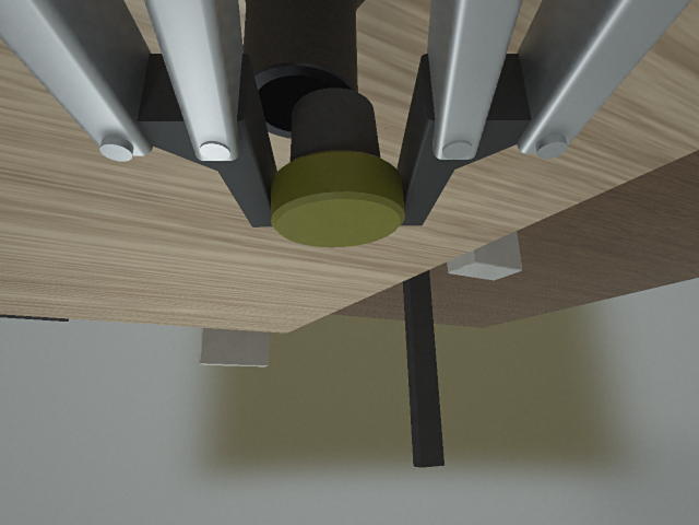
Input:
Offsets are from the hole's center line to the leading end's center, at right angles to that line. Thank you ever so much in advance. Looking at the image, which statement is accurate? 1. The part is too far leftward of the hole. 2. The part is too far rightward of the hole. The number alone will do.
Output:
2
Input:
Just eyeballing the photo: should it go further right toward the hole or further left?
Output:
It should go further left.
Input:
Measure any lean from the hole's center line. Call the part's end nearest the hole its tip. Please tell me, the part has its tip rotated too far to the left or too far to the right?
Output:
Too far to the left.
